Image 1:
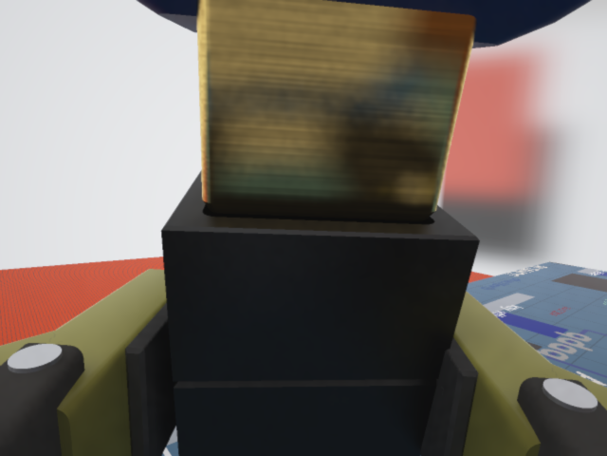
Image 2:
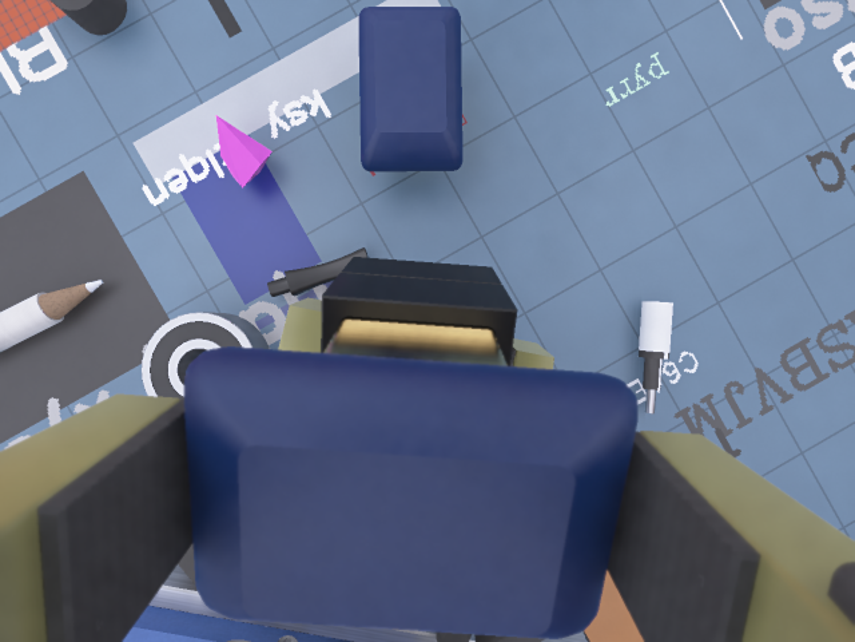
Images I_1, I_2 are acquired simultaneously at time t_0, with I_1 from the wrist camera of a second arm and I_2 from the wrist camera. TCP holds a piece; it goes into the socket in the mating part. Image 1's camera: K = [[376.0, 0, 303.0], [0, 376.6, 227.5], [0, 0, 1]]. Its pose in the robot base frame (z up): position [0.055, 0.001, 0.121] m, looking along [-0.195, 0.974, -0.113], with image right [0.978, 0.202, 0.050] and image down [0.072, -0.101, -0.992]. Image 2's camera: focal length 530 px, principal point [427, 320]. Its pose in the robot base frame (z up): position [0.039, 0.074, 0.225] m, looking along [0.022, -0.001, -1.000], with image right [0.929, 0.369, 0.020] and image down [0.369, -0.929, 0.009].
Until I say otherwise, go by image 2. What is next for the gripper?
It's lined up and straight, so push it straight in.
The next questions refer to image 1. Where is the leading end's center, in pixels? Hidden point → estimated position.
[311, 185]
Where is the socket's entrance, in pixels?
[311, 186]
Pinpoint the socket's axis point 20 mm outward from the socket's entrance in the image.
[322, 45]
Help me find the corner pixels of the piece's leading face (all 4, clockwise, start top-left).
[229, 160], [374, 168], [430, 221], [207, 212]
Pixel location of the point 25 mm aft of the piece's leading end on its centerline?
[326, 2]
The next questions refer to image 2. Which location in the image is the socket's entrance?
[413, 393]
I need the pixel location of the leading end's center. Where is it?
[413, 394]
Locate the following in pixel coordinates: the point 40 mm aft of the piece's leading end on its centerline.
[403, 530]
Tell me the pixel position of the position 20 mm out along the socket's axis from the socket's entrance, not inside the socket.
[409, 445]
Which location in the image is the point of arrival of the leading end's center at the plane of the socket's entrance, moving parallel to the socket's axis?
[413, 393]
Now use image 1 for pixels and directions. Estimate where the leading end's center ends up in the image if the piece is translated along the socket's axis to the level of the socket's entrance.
[310, 186]
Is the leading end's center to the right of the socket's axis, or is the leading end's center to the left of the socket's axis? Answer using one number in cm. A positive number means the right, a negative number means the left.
0.0
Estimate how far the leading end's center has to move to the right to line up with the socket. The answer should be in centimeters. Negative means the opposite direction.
0.0
